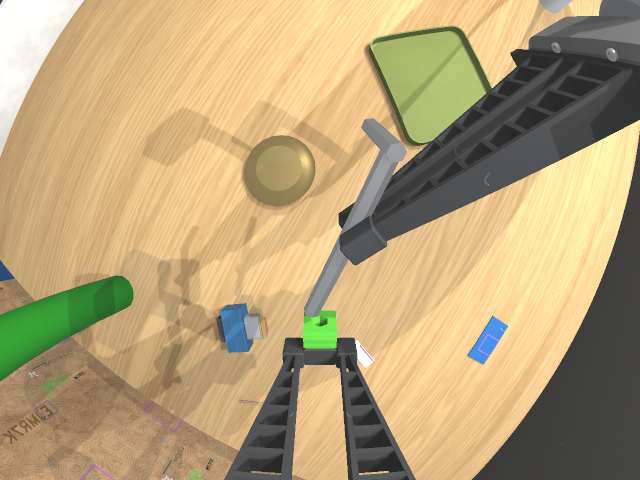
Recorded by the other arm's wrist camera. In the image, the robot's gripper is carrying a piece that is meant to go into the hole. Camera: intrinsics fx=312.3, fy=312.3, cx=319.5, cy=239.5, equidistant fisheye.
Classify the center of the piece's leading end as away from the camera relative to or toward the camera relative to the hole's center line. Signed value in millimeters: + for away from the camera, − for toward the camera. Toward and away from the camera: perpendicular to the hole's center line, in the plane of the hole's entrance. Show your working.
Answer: Tip at (310, 312), hole at (320, 321)
Gap along the axis ≈ 5.8 mm
Pushed straight in, it lands at (310, 321)
Its miss has a component of 0.5 px toward the camera
Scale that way ≈ 1.3 px/mm
Offset = 0.5 / 1.3 = 0.4 mm
=> -0.4
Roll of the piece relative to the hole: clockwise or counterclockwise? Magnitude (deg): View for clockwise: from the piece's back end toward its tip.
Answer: Counterclockwise, 10°
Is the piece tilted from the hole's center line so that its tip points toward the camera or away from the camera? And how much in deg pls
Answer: Away, 10°
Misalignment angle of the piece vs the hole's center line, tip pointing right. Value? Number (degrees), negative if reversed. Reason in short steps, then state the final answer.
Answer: Tip at (310, 312)
50 mm back along its center line: (354, 227)
If it were straight, that would be at (308, 211)
The difference has a component of 44.6 px right
At about 2.56 px/mm, that's 44.6 / 2.56 = 17.4 mm
Its back end leans asin(17.4 / 50) = 20° that way, so its tip points left
=> -20
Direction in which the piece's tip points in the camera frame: [-0.35, 0.78, 0.52]
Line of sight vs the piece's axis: 46°
